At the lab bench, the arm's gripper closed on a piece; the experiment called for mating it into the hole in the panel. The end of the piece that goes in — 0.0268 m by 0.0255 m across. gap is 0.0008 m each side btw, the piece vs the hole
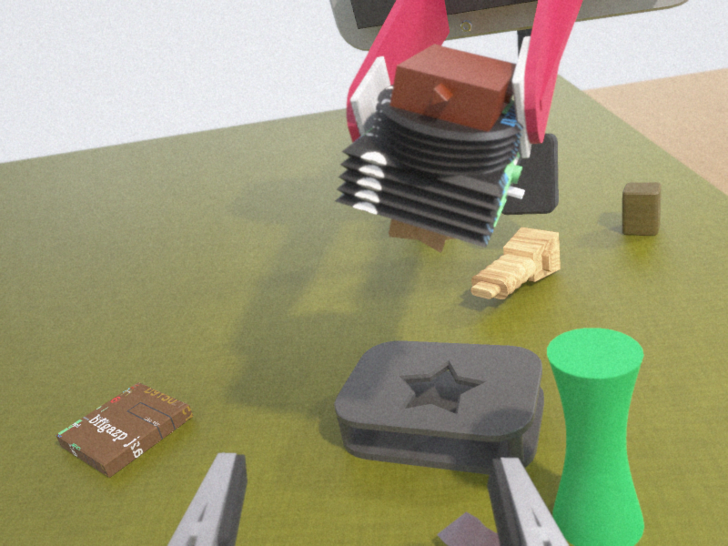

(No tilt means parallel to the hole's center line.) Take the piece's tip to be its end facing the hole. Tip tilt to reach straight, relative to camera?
7° toward the camera.

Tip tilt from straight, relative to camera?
7° away from the camera.

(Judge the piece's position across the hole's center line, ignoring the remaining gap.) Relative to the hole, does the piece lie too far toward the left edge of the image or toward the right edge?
It lies too far toward the right edge.

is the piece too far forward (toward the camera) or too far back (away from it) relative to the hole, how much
too far forward, 11 mm

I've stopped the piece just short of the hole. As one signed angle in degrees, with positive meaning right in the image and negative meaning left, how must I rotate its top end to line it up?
-19°
